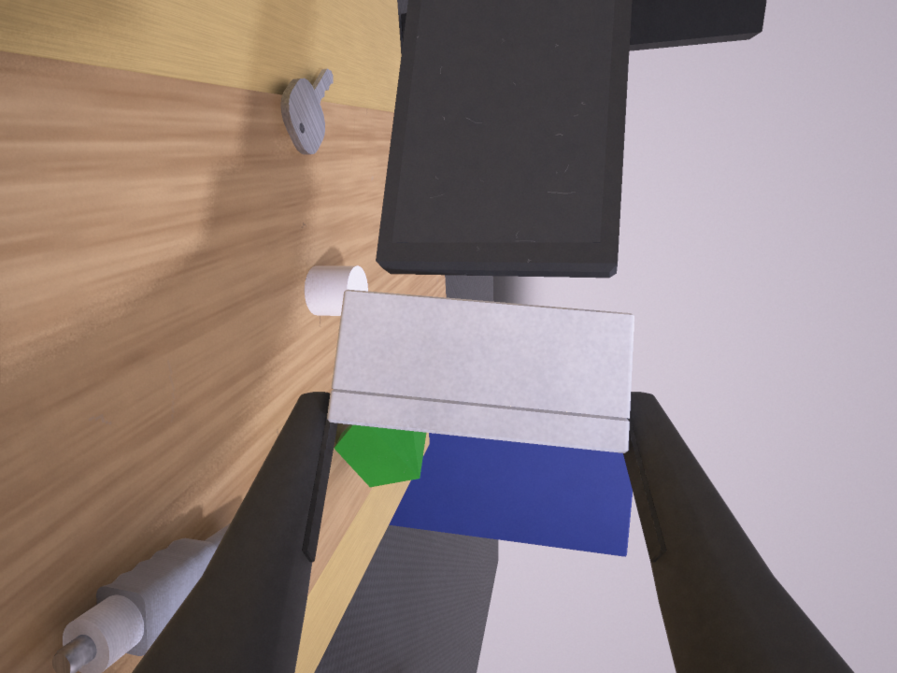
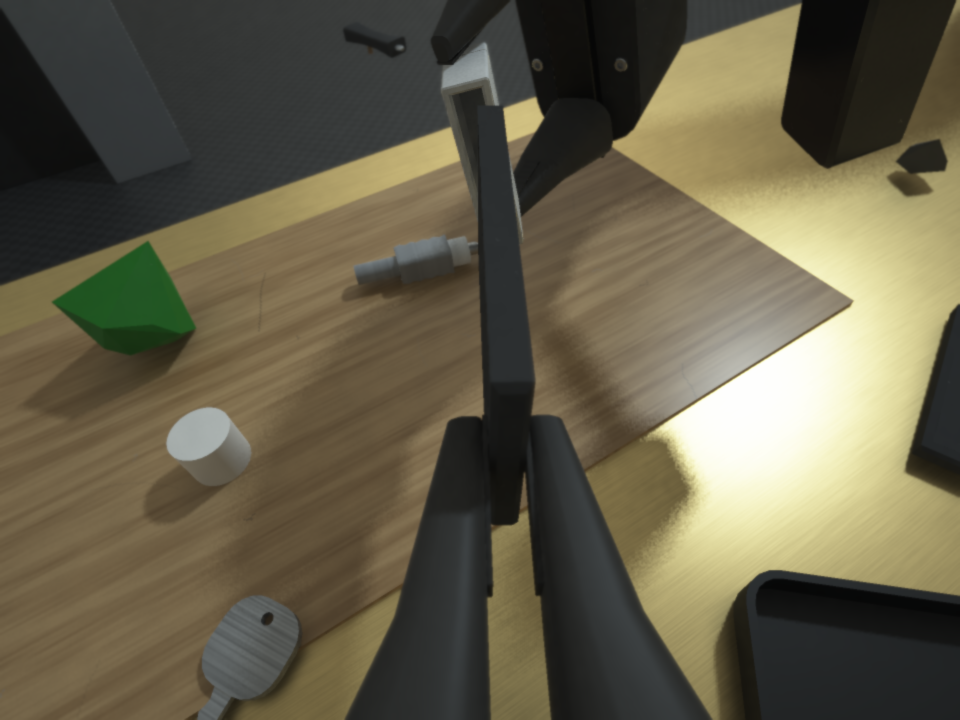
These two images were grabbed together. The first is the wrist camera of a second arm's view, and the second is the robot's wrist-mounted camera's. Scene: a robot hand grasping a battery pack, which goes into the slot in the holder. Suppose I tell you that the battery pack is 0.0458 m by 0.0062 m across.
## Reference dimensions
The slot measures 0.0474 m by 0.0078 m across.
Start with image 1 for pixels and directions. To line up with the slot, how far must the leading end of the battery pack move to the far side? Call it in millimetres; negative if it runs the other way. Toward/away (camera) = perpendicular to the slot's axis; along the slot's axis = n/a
0.4

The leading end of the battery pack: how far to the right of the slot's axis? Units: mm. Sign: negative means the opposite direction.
0.3

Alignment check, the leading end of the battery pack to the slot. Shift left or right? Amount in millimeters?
0.3 mm left

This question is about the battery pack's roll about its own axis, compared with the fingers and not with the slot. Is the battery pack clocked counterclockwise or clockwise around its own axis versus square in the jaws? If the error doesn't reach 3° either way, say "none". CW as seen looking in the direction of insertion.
none

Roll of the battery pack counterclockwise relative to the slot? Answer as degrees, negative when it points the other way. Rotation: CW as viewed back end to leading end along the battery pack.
-13

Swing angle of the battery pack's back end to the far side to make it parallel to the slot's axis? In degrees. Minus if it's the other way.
0
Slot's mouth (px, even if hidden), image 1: [485, 307]
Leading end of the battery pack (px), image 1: [490, 273]
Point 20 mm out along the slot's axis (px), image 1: [494, 207]
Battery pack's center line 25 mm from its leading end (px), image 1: [501, 151]
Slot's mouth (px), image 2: [487, 176]
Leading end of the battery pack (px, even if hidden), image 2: [489, 187]
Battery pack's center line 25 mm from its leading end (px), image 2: [492, 243]
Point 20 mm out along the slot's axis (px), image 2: [489, 217]
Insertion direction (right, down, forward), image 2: [-0.02, -0.76, 0.65]
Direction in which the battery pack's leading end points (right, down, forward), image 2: [-0.02, -0.76, 0.65]
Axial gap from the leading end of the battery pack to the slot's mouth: 6.7 mm
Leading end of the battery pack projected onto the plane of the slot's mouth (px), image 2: [488, 174]
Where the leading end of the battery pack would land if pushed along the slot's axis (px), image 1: [487, 307]
